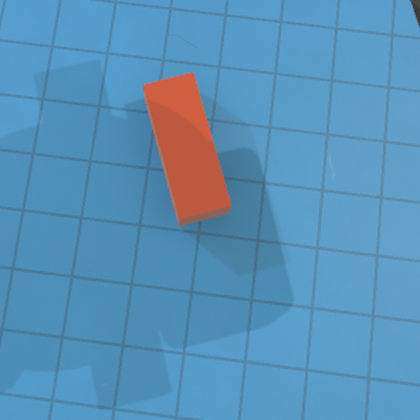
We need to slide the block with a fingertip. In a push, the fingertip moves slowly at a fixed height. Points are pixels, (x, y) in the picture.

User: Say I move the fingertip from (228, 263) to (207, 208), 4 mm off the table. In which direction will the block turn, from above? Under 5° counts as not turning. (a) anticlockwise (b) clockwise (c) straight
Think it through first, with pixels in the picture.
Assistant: In the picture, it goes mostly up.
The center of mass is at (186, 149).
The push's line passes through the center of mass.
Pushing up, through the center of mass, slides it with almost no turn.
Answer: c
